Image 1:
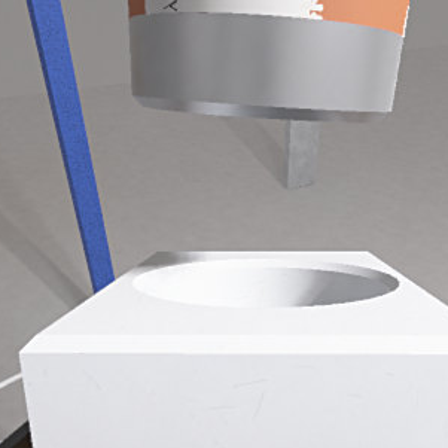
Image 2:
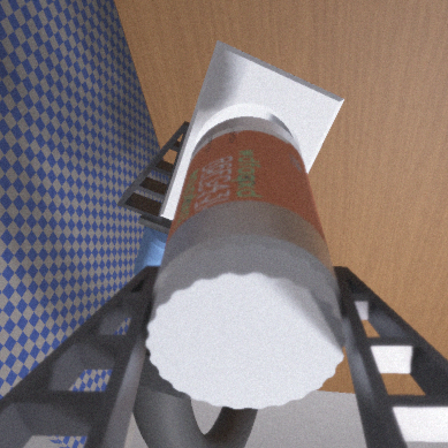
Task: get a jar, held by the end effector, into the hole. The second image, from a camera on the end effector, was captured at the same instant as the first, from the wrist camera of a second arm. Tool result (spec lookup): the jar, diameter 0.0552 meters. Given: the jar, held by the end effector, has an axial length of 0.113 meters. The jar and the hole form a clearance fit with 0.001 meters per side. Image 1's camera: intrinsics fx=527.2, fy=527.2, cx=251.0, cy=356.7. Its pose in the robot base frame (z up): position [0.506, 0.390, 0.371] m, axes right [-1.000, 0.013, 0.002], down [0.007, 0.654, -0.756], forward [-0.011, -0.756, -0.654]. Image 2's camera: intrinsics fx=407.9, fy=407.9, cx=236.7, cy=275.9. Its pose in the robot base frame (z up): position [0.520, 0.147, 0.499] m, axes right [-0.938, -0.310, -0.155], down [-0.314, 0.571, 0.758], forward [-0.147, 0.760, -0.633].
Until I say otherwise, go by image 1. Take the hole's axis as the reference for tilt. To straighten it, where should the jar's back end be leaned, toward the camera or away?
It should be leaned away from the camera.
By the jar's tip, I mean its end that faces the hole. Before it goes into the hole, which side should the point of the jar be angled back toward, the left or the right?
It should be angled back toward the right.
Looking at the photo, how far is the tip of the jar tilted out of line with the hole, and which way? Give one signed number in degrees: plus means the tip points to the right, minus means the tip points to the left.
-4°
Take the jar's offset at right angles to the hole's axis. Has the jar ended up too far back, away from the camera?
Yes
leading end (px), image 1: (261, 112)
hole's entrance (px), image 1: (265, 277)
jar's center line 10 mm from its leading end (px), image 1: (264, 60)
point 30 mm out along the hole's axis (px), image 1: (266, 140)
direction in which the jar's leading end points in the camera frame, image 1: [-0.06, 0.89, 0.45]
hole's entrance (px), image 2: (246, 162)
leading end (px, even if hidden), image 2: (246, 173)
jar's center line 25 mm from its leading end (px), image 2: (246, 197)
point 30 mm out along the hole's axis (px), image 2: (246, 176)
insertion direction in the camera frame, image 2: [0.03, -0.49, 0.87]
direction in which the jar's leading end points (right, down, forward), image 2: [0.02, -0.62, 0.79]
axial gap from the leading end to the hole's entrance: 35.8 mm
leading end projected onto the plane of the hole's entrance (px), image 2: (246, 156)
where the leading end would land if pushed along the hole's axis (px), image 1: (260, 275)
